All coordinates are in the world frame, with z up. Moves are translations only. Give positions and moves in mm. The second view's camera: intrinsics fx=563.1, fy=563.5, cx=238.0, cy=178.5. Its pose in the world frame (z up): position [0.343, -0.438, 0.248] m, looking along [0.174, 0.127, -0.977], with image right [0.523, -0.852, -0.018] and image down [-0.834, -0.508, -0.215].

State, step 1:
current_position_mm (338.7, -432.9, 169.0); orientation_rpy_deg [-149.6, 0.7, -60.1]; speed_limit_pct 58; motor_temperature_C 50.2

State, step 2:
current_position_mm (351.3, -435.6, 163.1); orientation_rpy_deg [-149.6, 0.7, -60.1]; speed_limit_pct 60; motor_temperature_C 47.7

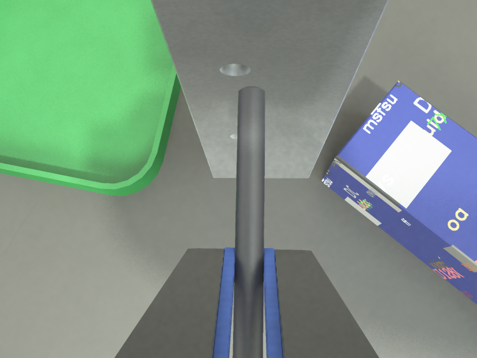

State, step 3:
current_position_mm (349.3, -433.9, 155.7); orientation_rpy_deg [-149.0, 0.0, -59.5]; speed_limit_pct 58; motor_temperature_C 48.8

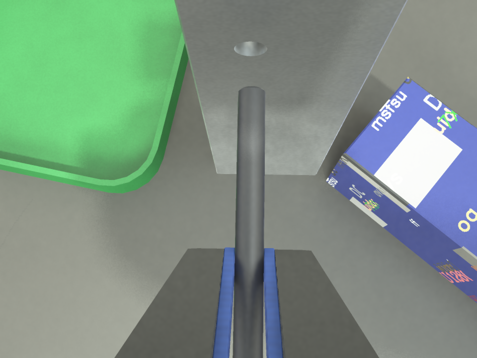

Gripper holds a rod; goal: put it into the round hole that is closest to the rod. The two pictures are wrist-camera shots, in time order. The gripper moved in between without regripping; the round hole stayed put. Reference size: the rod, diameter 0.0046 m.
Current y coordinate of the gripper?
-433.9
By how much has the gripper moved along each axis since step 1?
(10.6, -1.0, -13.3)
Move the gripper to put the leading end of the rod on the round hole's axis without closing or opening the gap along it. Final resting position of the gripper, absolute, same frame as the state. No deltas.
(349.1, -433.6, 155.6)
